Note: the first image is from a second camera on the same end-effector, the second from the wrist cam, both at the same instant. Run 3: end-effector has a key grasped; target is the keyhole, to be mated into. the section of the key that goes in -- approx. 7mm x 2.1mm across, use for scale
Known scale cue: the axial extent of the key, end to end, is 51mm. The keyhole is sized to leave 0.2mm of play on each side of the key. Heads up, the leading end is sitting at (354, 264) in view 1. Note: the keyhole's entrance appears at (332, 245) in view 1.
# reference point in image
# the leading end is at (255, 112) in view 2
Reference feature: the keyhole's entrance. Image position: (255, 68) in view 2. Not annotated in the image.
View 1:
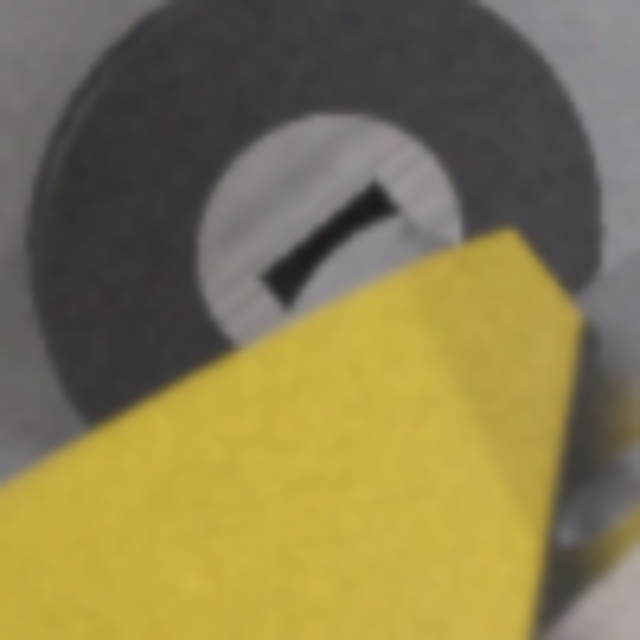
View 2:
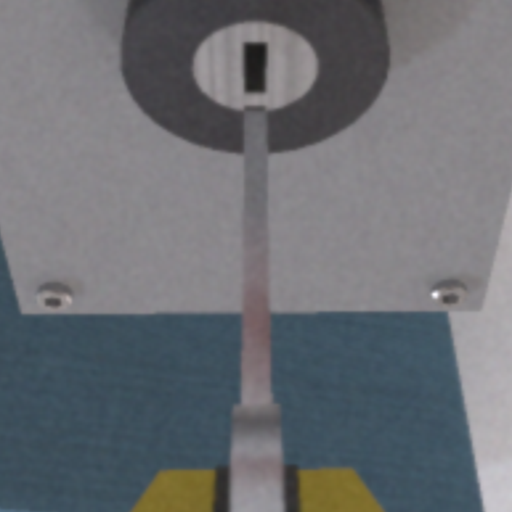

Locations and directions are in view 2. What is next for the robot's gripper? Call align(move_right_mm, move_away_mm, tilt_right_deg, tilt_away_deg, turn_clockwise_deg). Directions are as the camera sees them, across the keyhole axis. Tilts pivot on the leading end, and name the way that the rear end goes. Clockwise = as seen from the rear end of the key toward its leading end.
align(0.0, -0.1, 0, 0, 0)
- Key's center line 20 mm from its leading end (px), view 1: (443, 344)
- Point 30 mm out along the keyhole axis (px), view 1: (462, 366)
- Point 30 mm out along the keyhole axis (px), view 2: (256, 338)
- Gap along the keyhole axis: 6.2 mm
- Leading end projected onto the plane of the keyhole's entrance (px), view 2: (255, 68)
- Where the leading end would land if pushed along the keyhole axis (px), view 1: (333, 244)
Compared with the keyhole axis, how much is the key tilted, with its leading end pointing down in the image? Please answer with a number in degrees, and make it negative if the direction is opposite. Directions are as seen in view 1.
0
